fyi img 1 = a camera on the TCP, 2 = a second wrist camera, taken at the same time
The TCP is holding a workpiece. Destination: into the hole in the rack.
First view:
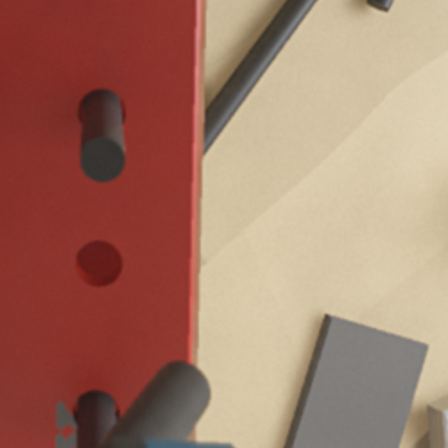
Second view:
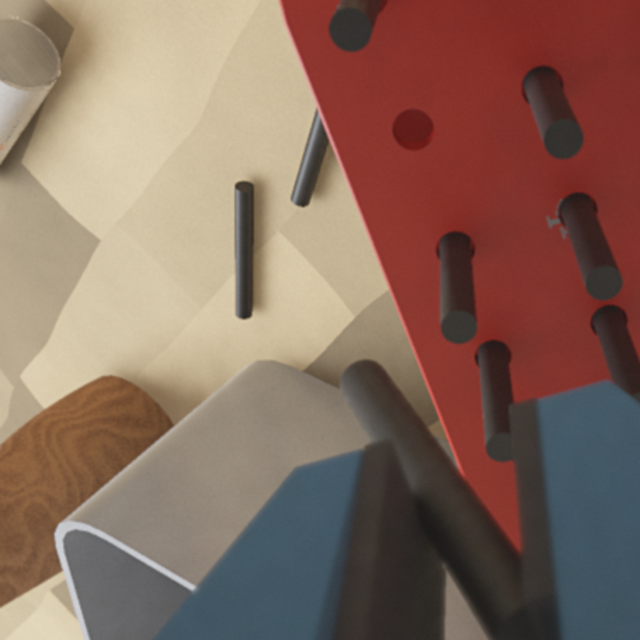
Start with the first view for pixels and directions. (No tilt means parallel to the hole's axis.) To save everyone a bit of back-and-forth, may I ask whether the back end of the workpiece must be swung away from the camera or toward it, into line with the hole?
Away
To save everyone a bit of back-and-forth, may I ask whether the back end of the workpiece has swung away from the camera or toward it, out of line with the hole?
Toward
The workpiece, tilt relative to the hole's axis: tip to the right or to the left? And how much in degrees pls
Right, 19 deg
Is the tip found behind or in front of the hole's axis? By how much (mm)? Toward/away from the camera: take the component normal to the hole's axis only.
In front, 7.1 mm
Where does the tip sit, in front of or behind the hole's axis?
In front
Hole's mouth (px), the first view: (98, 263)
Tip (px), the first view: (182, 389)
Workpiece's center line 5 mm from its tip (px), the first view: (165, 412)
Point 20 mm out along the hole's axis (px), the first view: (99, 316)
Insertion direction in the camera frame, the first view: [0.07, -0.07, 1.00]
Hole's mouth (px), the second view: (413, 129)
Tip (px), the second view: (363, 382)
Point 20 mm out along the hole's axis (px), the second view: (410, 170)
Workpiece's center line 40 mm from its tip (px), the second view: (513, 607)
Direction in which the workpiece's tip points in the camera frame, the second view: [-0.34, -0.36, 0.87]
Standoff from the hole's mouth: 59.7 mm
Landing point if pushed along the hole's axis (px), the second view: (388, 192)
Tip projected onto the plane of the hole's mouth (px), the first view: (152, 205)
